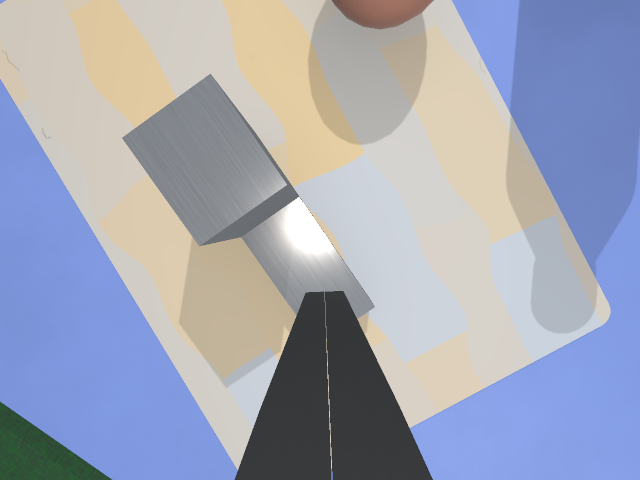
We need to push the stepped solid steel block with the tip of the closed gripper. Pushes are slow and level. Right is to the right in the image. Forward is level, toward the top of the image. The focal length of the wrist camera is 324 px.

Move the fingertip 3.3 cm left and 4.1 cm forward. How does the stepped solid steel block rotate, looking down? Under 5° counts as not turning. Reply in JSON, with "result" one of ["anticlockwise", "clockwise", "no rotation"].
{"result": "no rotation"}

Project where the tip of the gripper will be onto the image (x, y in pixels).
[235, 189]

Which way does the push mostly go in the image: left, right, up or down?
up

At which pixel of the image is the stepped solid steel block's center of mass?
[256, 203]

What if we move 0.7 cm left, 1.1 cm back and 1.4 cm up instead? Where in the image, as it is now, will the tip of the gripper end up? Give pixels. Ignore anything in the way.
[303, 341]

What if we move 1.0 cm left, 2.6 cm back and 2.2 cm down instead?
[301, 343]

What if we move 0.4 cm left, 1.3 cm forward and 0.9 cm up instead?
[314, 269]

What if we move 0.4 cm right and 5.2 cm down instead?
[331, 275]

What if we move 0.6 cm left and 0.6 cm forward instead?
[308, 282]

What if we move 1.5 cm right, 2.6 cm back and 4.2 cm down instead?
[354, 329]

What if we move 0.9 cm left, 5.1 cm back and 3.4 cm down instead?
[306, 384]
